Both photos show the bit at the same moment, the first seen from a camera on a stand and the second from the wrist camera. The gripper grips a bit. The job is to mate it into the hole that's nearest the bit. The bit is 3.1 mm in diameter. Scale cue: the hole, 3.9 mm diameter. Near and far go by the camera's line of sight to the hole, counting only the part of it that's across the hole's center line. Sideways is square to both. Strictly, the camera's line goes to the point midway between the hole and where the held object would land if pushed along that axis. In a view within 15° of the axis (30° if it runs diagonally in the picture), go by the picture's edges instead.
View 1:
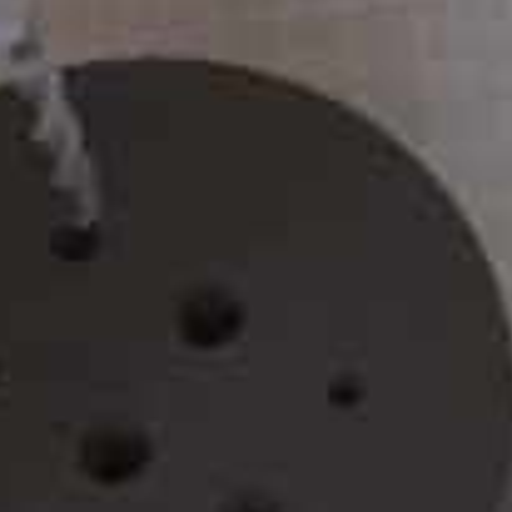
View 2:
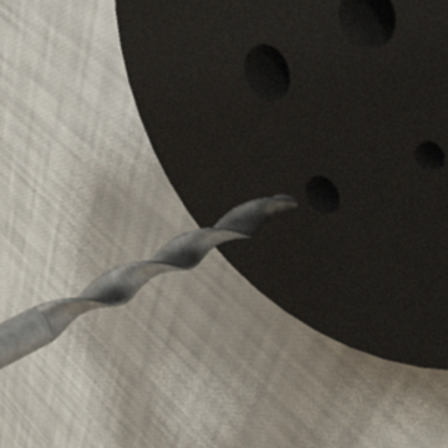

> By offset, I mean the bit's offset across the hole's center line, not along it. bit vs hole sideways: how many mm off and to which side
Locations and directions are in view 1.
1.6 mm, right

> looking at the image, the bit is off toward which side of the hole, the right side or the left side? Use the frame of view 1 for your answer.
the right side

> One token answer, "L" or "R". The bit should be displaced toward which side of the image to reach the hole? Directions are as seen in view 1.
L
